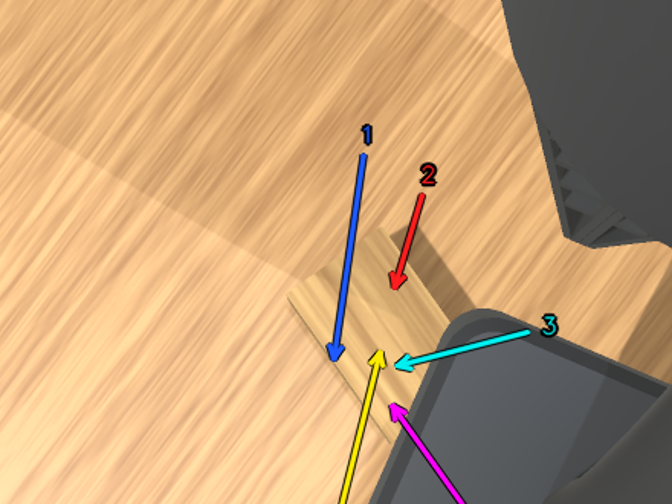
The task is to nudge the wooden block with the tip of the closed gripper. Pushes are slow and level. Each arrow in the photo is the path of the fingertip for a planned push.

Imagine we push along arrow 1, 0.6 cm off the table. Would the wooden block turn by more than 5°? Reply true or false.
true
